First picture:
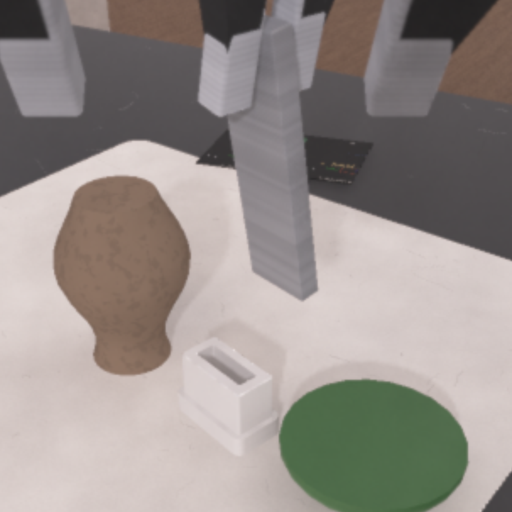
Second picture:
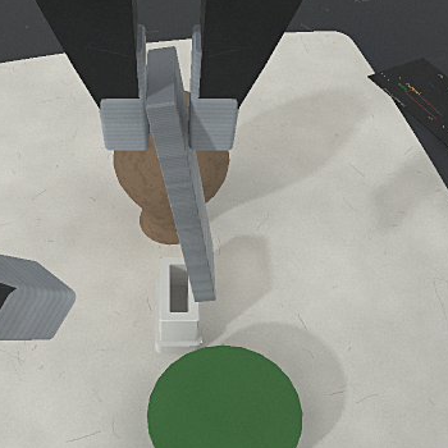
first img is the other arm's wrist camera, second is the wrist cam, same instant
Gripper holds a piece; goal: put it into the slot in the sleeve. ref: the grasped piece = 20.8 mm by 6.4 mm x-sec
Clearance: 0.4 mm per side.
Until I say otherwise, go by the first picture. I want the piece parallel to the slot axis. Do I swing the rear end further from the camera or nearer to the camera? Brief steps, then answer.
If it were straight, the piece would be seen about 58° from end-on
It's seen about 51° from end-on
Its rear end leans 58 - 51 = 7° nearer to the camera, so its tip points further from the camera
Answer: further
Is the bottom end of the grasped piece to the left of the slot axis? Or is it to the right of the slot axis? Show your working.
Tip at [284, 281], slot at [226, 364]
Gap along the axis ≈ 36.7 mm
Pushed straight in, it lands at [283, 383]
Its miss has a component of 56.9 px to the right
Scale that way ≈ 3.21 px/mm
Offset = 56.9 / 3.21 = 17.7 mm
Answer: right
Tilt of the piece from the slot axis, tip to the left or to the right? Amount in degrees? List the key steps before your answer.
Tip at [284, 281]
50 mm back along its center line: [264, 123]
If it were straight, that would be at [287, 111]
The difference has a component of 24.3 px to the left
At about 4.07 px/mm, that's 24.3 / 4.07 = 6.0 mm
Its rear end leans asin(6.0 / 50) = 7° that way, so its tip points to the right
Answer: right, 7°
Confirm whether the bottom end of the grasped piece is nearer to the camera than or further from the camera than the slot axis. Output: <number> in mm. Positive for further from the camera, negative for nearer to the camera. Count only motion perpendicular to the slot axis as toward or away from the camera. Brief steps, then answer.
The first picture: tip at [284, 281], slot at [226, 364]
The second picture: tip at [204, 273], slot at [178, 287]
Let g be the gap along the axis, d the offset away from the first picture's camera, and s the offset to the right in the first picture
s ≈ 17.7 mm
In the first picture it looks 22.6 mm out along the axis: 0.79 g + 0.62 d - 0.03 s = 22.6
In the second picture it looks 7.7 mm across the axis (right is positive): 0.63 d + 0.77 s = 7.7
Solving: g = 36.7 mm, d = -9.4 mm
Answer: -9.4
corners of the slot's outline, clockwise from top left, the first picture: [196, 353], [213, 344], [257, 375], [239, 385]
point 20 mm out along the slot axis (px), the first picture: [224, 312]
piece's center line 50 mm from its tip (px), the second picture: [179, 159]
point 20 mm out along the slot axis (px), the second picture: [179, 256]
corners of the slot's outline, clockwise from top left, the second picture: [169, 264], [187, 264], [188, 312], [169, 312]
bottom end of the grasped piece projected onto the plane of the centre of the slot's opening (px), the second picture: [199, 331]
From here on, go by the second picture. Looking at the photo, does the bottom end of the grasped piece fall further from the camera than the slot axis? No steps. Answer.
no
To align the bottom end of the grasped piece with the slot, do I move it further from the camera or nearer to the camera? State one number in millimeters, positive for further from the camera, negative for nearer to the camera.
18.2
